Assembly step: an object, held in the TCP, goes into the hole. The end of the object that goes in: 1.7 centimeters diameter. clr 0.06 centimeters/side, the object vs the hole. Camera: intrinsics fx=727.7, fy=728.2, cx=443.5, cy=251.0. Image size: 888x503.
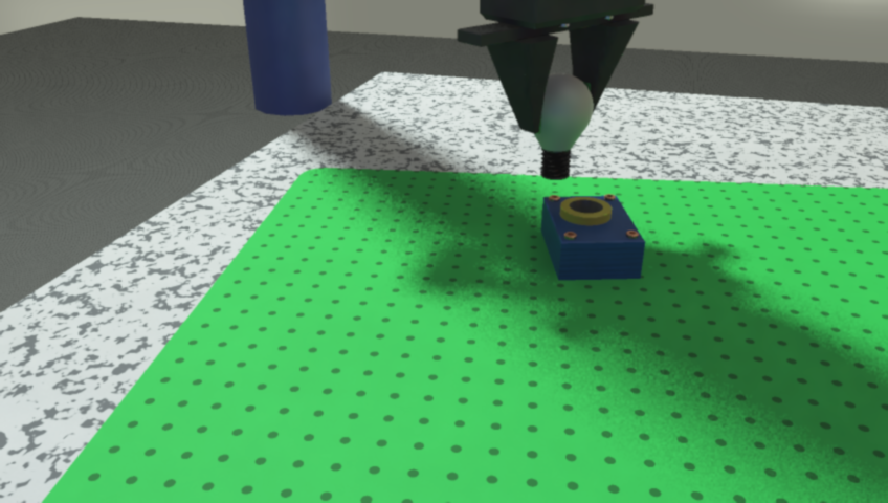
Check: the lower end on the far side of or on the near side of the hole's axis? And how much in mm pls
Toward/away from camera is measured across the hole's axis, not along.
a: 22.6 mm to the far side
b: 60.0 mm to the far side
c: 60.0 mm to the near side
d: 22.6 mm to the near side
a
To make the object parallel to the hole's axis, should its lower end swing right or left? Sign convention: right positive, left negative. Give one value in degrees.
-1
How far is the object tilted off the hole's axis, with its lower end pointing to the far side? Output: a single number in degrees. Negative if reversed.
-2
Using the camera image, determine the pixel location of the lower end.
(555, 175)
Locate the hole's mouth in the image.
(586, 206)
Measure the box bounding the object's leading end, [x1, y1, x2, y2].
[541, 171, 568, 180]
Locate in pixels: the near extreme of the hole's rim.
(585, 213)
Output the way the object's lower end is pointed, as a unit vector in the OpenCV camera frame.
[0.02, 0.91, 0.42]
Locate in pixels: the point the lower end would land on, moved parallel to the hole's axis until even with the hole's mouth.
(554, 188)
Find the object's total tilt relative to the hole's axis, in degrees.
3
